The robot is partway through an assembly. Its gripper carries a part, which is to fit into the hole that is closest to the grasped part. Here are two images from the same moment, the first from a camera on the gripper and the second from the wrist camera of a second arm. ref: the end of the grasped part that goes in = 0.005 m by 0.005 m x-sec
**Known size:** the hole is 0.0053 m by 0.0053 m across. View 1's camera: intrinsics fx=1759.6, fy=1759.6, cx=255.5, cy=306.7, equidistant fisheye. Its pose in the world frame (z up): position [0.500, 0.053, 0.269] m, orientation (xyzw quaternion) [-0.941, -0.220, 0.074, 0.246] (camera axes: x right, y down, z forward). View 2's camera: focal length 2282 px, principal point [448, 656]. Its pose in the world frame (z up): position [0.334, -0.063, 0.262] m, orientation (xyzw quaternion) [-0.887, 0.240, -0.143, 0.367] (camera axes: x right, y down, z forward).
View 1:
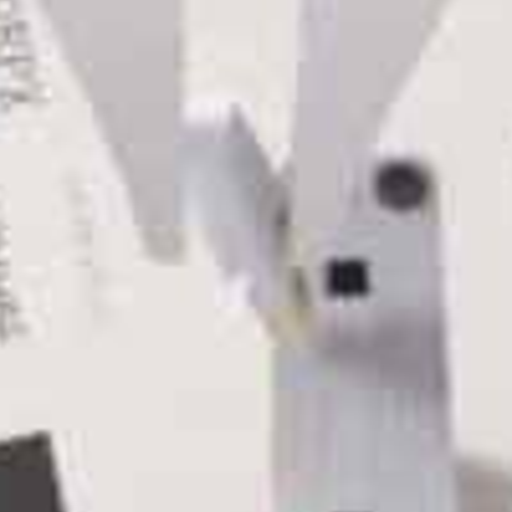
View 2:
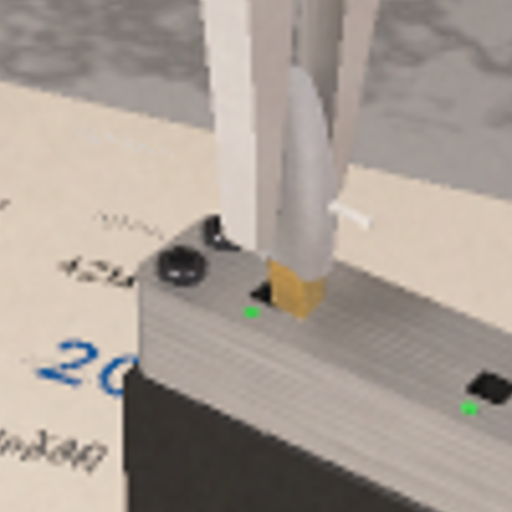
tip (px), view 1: [288, 312]
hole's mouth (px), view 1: [347, 278]
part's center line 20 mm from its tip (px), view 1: [245, 219]
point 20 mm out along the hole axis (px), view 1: [349, 184]
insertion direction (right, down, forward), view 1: [0.03, 0.49, 0.87]
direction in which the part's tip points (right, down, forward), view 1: [0.24, 0.48, 0.84]
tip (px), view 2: [299, 301]
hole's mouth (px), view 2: [275, 294]
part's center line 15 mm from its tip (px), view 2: [288, 211]
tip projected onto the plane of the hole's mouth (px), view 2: [298, 342]
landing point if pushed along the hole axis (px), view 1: [289, 339]

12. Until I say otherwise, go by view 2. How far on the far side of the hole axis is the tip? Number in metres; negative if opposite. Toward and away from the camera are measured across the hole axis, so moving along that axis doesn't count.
-0.010

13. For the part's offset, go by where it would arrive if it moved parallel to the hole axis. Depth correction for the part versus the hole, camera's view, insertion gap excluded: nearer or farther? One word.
farther

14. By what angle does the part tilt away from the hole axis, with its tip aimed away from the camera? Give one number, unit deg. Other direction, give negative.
10

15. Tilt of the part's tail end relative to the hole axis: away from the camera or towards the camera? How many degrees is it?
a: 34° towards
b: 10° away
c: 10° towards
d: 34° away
c

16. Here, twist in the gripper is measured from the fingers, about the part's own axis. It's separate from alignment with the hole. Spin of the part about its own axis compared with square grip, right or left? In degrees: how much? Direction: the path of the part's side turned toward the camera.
Can't tell exactly from this view: somewhere between 14° left and 17° right. I'd look again from closer, or from another side.

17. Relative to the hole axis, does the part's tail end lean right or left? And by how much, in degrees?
7° left

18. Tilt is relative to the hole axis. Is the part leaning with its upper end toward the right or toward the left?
Its upper end is leaning toward the left.

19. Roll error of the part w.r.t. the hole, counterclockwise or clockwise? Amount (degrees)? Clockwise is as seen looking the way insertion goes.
Unclear from this view: probably between 11° clockwise and 20° counterclockwise. A closer look or another angle would help.
